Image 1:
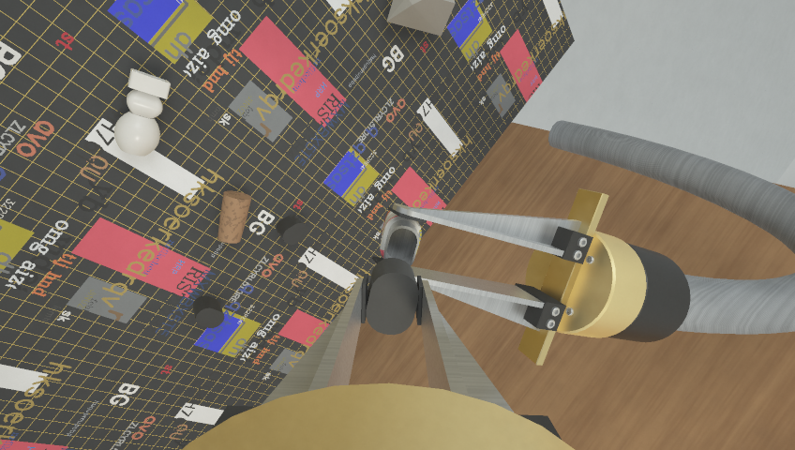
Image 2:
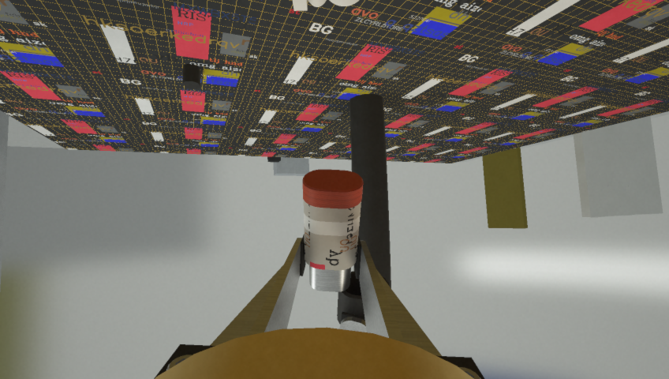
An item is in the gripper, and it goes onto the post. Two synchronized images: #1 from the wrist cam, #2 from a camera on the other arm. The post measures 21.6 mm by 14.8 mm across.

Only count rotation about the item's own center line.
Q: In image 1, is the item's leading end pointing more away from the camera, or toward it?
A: Away
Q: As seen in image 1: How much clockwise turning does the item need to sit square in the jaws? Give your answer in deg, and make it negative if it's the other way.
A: -11
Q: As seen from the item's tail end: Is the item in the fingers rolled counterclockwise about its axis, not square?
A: No
